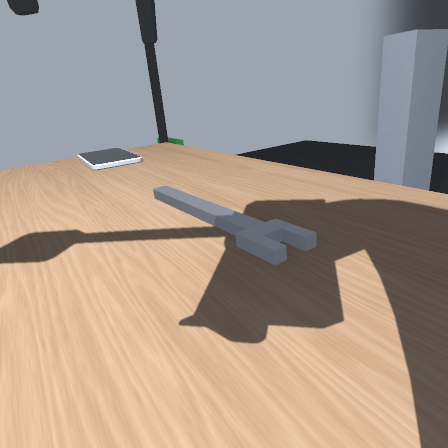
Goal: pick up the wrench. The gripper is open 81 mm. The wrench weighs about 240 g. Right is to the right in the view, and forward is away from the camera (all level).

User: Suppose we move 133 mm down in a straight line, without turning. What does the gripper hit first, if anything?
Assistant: The table
